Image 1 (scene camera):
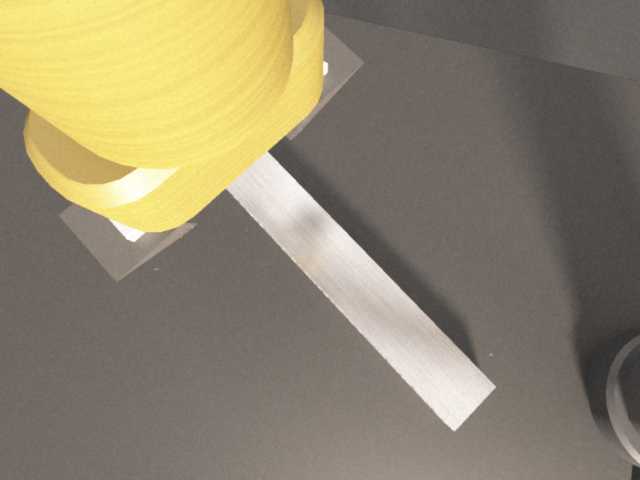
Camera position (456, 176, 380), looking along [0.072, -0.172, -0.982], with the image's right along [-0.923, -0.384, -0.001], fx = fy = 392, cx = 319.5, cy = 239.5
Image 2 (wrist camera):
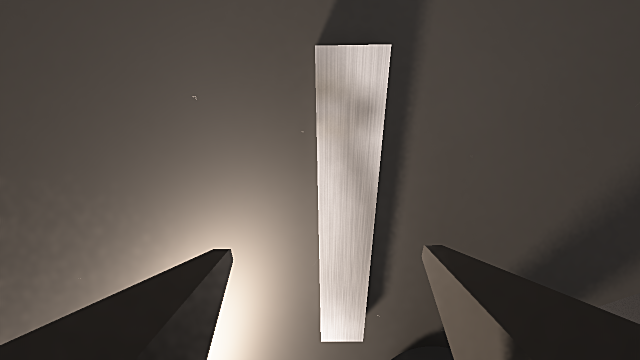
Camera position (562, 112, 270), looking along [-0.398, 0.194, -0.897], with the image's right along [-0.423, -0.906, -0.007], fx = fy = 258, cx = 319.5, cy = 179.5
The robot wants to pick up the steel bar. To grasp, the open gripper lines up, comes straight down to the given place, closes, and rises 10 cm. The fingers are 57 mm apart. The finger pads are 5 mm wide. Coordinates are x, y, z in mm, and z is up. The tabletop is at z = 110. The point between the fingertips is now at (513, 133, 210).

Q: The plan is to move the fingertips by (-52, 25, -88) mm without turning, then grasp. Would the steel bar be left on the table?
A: Yes

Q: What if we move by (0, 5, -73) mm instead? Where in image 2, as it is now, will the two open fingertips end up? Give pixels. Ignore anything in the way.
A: (265, 165) and (368, 162)

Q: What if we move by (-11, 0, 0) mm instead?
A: (250, 277) and (431, 274)

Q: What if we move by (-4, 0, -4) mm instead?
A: (242, 252) and (420, 249)
